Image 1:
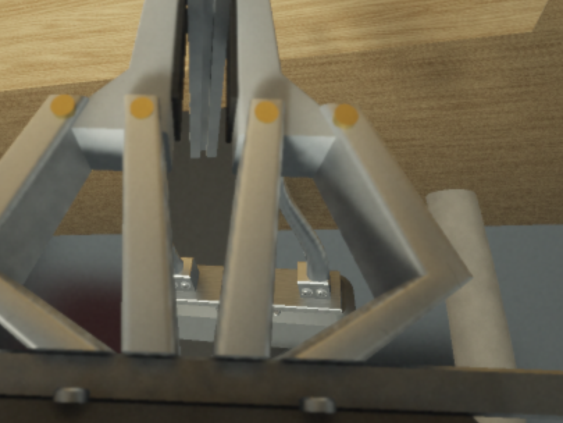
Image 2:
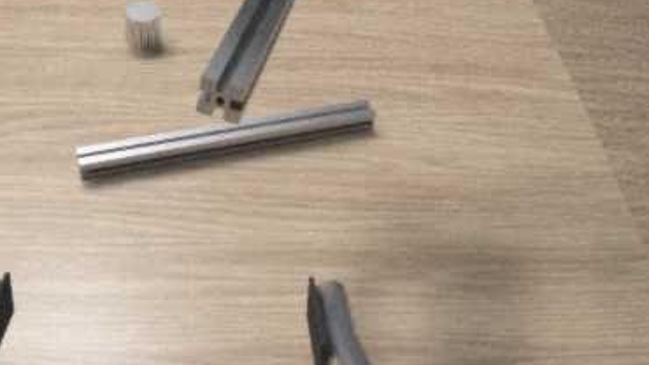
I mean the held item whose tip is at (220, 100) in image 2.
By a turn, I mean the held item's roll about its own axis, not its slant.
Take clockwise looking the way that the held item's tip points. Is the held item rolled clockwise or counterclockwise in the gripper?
counterclockwise

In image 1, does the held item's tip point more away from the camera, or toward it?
away
